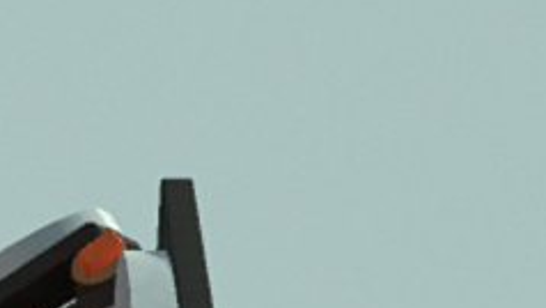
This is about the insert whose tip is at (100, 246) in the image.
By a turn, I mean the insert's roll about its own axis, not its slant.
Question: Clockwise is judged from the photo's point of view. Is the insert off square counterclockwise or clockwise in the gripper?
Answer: counterclockwise
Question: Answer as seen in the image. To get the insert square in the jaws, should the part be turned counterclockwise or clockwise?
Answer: clockwise
